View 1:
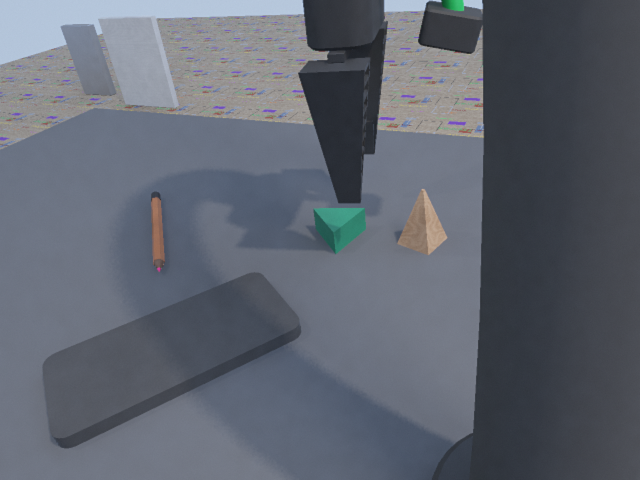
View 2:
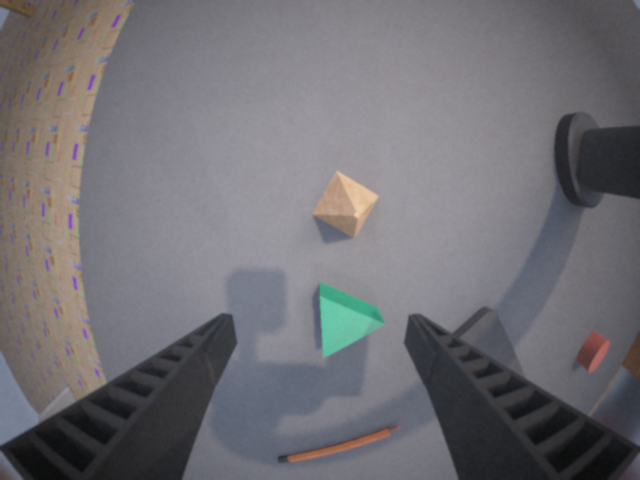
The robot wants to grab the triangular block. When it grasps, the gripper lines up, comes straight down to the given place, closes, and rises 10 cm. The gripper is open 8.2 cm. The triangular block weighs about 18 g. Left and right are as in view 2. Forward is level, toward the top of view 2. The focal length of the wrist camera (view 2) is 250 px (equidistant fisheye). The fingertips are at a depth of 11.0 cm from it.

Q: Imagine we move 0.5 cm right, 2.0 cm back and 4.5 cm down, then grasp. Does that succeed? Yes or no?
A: Yes

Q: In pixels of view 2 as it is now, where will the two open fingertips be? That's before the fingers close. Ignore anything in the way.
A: [266, 317] and [388, 317]

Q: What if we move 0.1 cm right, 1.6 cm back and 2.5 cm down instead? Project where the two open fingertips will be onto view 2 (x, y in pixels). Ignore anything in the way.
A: [252, 328] and [390, 328]

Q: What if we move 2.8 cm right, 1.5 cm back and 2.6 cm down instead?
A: [297, 328] and [430, 323]
